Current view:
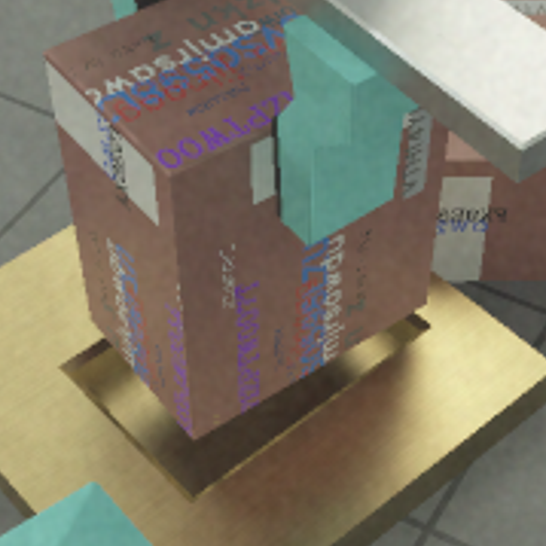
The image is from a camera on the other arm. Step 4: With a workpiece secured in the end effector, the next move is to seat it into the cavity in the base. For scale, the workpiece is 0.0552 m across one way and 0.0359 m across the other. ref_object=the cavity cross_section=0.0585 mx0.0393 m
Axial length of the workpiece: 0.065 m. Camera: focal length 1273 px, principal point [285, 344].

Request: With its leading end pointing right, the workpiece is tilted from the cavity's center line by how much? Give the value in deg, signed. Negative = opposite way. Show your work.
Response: Leading end at [259, 314]
50 mm back along its center line: [255, 115]
If it were straight, that would be at [244, 119]
The difference has a component of 11.6 px right
At about 6.04 px/mm, that's 11.6 / 6.04 = 1.9 mm
Its top leans asin(1.9 / 50) = 2° that way, so its leading end points left
Final answer: -2
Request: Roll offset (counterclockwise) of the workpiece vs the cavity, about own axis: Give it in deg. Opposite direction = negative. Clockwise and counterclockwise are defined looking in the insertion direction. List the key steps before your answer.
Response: Across its leading end, its midline runs from [143, 378] to [366, 254]
Matched to the cavity, that would run from [148, 384] to [360, 249]
So it's rolled about 4° clockwise
Final answer: -4
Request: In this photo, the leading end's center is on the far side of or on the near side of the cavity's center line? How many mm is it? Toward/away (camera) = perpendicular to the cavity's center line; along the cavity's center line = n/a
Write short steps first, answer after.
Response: Leading end at [259, 314], cavity at [246, 346]
Gap along the axis ≈ 7.4 mm
Pushed straight in, it lands at [261, 337]
Its miss has a component of 7.5 px to the far side
Scale that way ≈ 3.89 px/mm
Offset = 7.5 / 3.89 = 1.9 mm
Final answer: Far side, 1.9 mm
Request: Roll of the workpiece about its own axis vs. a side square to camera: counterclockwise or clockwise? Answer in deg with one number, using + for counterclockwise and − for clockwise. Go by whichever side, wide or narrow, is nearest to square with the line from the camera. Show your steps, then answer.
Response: Across its leading end, its midline runs from [143, 378] to [366, 254]
Square to the camera, that would run from [121, 317] to [397, 311]
So it's rolled about 35° counterclockwise
Final answer: 35
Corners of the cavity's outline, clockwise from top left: [70, 367], [293, 222], [421, 326], [192, 492]
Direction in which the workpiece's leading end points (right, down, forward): [0.00, 0.64, 0.77]
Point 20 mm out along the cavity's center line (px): [240, 280]
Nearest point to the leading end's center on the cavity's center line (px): [244, 323]
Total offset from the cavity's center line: 3.6 mm
